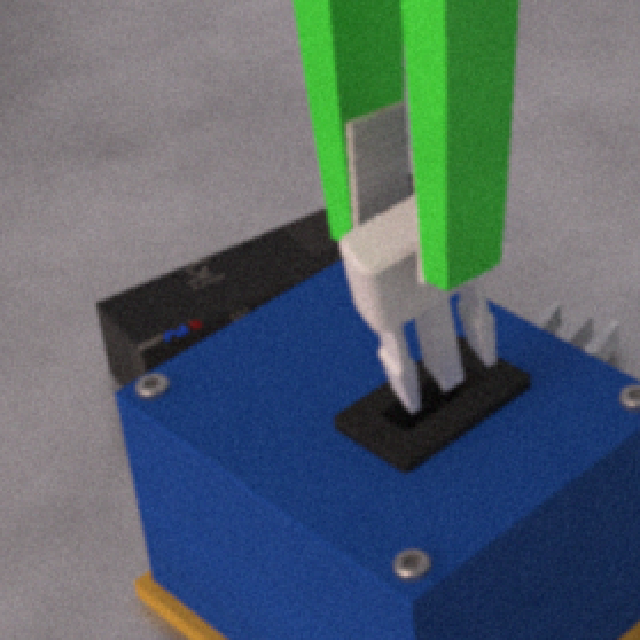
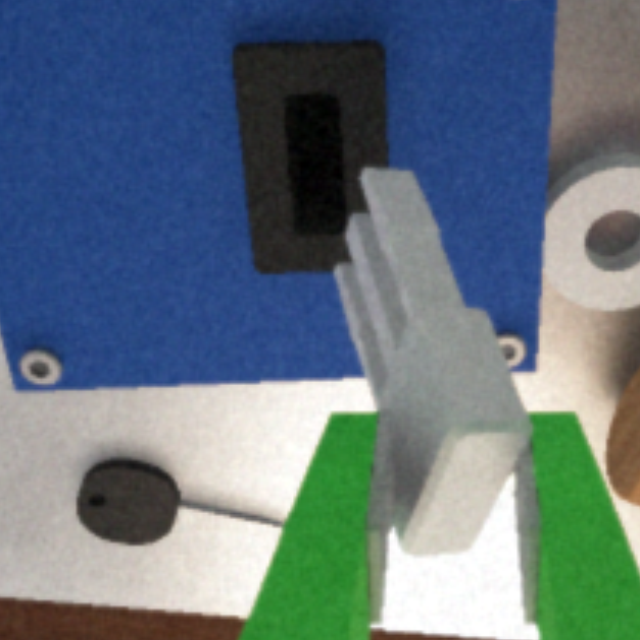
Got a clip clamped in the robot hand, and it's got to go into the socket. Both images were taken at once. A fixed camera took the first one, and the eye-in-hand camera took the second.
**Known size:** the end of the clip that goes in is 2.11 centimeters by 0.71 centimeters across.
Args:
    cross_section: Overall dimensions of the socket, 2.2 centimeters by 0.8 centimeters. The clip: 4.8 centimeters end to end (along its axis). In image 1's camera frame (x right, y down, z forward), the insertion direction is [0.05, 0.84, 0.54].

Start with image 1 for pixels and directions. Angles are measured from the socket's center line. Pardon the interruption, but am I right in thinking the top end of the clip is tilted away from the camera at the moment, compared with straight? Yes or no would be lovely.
No
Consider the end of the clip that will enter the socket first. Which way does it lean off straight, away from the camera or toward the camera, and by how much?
Away from the camera, 19.0°
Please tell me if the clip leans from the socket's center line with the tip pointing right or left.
Right
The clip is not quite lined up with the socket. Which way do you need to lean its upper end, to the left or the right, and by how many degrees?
To the right, 4.0°
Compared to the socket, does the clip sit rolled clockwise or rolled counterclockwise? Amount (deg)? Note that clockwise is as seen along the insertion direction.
Clockwise, 13.7 degrees
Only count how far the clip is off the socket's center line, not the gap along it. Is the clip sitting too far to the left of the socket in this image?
No
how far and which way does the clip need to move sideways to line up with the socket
2.5 mm left
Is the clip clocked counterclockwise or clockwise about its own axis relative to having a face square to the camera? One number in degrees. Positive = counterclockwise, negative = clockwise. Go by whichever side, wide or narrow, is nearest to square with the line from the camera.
23.0
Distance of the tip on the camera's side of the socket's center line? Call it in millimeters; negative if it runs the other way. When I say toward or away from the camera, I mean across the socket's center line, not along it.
8.4
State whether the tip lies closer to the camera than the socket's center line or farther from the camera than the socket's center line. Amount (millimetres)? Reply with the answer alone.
Closer, 8.4 mm
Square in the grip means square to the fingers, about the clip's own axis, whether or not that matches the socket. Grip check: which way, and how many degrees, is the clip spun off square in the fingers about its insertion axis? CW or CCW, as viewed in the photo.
CW 16.6°
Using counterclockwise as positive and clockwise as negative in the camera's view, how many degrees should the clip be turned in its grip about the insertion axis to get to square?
+16.6°
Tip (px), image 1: x=444, y=373
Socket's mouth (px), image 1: x=433, y=395
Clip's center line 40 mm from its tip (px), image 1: x=418, y=247
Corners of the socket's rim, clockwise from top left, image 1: x=377, y=414, x=458, y=360, x=487, y=377, x=406, y=432
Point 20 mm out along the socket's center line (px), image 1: x=426, y=312
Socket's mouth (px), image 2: x=316, y=167
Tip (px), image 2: x=372, y=224
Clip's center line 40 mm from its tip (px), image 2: x=447, y=445
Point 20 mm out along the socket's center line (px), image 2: x=311, y=227
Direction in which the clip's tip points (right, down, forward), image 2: [-0.26, -0.74, 0.62]
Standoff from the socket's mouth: 11.7 mm
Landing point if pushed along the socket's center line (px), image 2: x=371, y=189
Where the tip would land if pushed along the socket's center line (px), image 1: x=448, y=422
